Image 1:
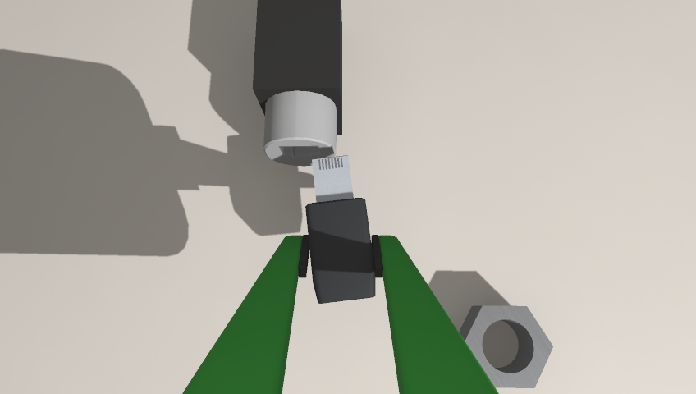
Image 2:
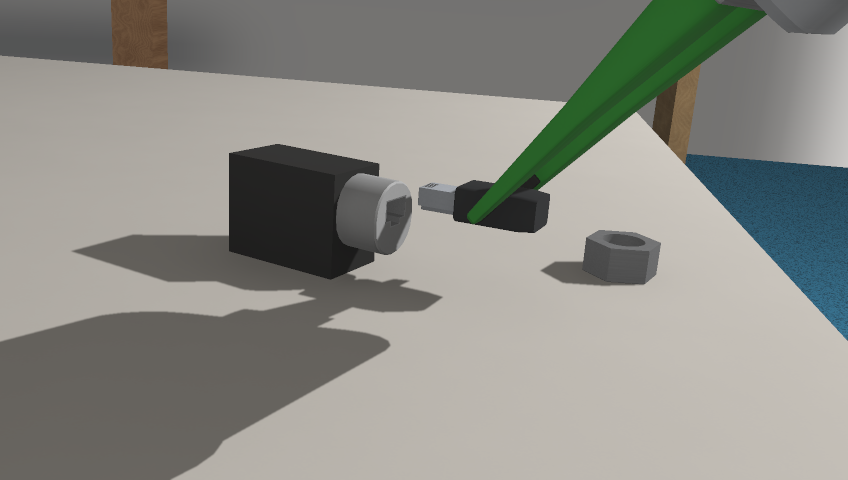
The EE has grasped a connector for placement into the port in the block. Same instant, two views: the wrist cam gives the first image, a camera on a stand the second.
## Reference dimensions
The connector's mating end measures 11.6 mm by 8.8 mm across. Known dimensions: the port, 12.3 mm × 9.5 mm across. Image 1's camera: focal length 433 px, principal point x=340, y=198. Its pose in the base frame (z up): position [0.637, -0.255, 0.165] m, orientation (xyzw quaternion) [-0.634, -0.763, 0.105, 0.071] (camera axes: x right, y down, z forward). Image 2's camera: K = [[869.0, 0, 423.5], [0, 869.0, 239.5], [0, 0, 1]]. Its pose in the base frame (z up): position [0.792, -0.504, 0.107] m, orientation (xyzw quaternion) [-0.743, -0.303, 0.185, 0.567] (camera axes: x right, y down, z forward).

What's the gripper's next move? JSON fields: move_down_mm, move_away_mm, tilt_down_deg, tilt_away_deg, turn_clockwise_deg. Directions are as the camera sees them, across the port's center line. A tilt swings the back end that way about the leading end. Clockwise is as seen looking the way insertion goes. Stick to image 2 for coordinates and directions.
{"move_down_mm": 7.7, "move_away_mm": -8.7, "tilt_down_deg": 2, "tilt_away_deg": -6, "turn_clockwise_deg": -1}
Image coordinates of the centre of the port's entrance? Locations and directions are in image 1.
x=300, y=150
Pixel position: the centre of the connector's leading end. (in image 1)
x=330, y=160
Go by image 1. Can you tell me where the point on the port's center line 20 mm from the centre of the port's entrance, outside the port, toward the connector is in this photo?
x=298, y=207
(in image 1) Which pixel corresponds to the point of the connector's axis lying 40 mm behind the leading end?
x=344, y=284
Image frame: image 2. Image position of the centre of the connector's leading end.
x=424, y=193
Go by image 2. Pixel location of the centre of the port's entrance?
x=395, y=209
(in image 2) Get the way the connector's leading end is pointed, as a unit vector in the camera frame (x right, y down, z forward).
[-0.91, -0.17, 0.37]
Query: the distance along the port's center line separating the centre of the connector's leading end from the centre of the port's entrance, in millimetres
5.4 mm
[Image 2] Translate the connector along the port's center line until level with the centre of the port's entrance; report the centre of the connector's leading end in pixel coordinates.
x=411, y=190
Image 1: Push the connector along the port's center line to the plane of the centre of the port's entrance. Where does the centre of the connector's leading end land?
x=330, y=144
